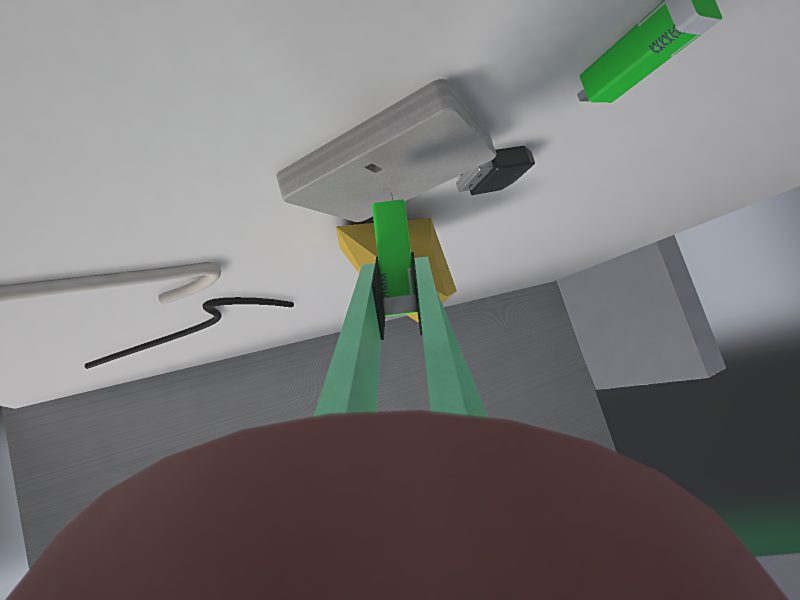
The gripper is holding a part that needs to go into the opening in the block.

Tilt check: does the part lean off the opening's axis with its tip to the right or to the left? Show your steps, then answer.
Tip at x=387, y=191
30 mm back along its center line: x=397, y=275
If it were straight, that would be at x=411, y=271
The difference has a component of 15.0 px to the left
At about 2.87 px/mm, that's 15.0 / 2.87 = 5.2 mm
Its tail end leans asin(5.2 / 30) = 10° that way, so its tip points to the right
Answer: right
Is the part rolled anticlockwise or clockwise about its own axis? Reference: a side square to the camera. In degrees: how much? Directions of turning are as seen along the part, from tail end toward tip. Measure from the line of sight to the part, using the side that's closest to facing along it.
3° anticlockwise
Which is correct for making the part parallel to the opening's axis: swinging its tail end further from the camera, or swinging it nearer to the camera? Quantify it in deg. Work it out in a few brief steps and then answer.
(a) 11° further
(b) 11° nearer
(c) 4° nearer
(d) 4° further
If it were straight, the part would be seen about 69° from end-on
It's seen about 73° from end-on
Its tail end leans 73 - 69 = 4° further from the camera, so its tip points nearer to the camera
Answer: c
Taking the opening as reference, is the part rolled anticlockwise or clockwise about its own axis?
clockwise
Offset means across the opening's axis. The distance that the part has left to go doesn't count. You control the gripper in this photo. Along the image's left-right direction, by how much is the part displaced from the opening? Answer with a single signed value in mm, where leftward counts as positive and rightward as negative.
-2.4 mm
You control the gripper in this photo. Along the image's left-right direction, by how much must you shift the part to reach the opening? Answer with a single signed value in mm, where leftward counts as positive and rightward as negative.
+2.4 mm
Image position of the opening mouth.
x=373, y=168
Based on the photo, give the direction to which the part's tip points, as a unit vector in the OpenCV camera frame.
[-0.12, -0.99, 0.06]
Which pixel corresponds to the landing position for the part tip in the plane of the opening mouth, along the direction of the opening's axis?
x=379, y=165
